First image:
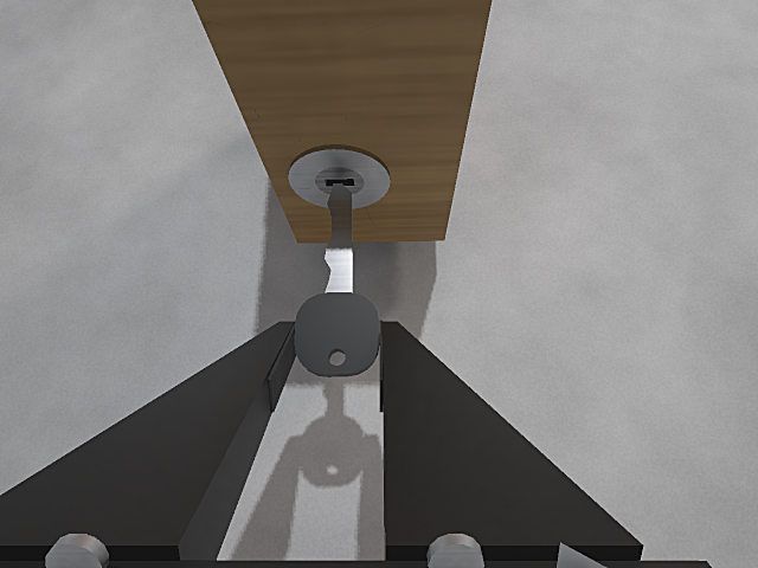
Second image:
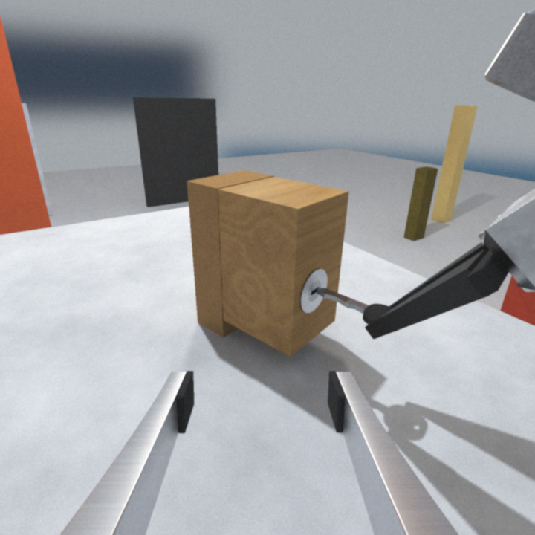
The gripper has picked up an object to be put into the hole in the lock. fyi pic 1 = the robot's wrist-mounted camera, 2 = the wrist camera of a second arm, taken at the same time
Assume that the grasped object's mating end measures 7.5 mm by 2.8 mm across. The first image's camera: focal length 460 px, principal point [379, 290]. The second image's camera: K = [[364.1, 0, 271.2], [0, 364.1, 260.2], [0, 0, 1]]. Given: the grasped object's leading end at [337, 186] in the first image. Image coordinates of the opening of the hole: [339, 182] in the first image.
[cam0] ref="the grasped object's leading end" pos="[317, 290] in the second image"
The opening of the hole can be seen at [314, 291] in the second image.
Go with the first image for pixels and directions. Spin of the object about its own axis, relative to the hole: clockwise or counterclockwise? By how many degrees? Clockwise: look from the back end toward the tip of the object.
2° clockwise
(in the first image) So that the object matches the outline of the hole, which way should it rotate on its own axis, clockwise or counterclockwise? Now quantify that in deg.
2° counterclockwise
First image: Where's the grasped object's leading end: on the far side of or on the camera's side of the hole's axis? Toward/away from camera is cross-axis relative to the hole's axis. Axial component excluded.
camera's side
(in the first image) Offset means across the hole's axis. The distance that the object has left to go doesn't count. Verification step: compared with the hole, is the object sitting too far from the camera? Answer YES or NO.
NO
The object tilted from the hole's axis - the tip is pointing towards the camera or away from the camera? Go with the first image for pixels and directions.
towards
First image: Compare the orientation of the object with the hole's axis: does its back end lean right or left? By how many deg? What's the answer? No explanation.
2° right
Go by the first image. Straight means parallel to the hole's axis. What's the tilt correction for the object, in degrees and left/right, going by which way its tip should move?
2° right
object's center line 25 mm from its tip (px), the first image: [337, 270]
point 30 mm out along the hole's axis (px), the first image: [335, 282]
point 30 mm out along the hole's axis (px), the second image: [359, 308]
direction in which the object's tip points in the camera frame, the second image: [-0.78, -0.30, 0.54]
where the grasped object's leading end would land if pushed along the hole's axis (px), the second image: [314, 289]
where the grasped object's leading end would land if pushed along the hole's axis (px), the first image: [338, 179]
